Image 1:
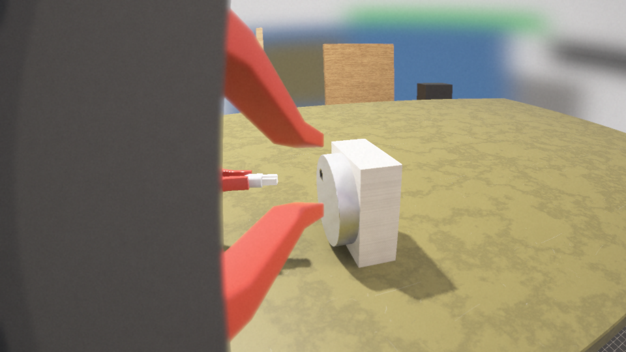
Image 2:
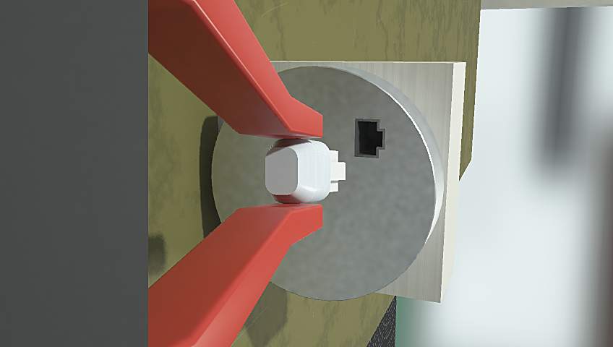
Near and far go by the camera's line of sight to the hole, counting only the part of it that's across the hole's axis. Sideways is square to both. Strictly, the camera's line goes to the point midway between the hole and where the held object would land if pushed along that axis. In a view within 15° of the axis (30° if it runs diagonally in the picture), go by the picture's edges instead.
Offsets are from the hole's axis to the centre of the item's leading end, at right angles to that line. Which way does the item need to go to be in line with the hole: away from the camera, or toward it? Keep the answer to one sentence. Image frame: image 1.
It needs to go away from the camera.
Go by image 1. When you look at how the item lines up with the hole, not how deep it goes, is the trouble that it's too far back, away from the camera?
No
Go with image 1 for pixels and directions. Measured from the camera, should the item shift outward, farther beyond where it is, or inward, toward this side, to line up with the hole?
Outward
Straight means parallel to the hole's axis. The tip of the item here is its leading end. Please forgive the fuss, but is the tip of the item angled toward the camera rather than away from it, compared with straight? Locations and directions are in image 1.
Yes
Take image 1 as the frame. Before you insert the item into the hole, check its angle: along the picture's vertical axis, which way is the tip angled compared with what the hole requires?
Down
